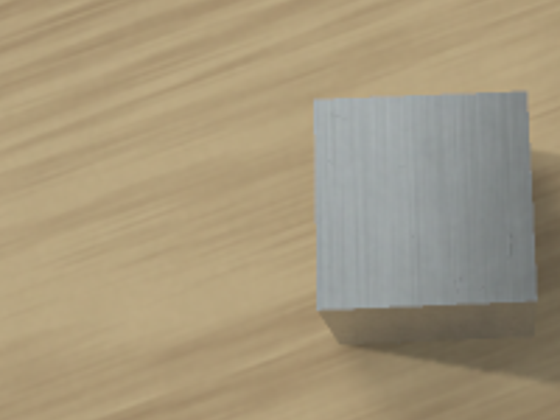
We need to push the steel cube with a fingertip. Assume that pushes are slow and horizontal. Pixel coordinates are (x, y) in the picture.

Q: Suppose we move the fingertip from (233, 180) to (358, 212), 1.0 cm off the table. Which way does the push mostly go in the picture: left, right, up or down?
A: right

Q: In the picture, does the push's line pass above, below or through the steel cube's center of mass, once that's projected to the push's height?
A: Through it

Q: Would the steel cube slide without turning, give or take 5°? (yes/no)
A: yes
